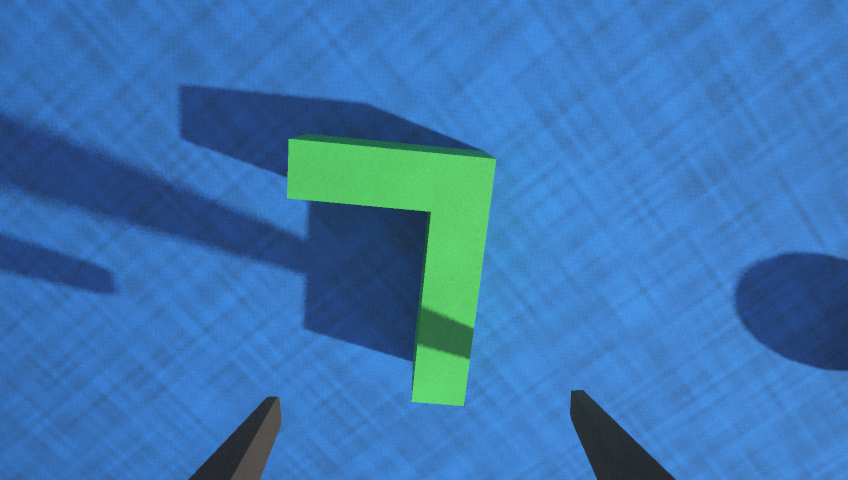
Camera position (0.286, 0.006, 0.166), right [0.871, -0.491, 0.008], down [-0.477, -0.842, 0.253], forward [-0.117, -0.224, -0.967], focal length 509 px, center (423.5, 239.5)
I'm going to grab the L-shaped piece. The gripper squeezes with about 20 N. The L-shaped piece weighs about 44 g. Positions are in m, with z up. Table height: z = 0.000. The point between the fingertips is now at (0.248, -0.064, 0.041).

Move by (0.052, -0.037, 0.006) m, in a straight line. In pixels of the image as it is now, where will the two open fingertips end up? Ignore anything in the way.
(514, 441) and (810, 435)

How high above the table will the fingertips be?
0.047 m

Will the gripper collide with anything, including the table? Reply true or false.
false

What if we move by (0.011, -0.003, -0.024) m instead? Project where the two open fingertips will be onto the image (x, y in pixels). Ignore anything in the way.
(334, 358) and (584, 353)
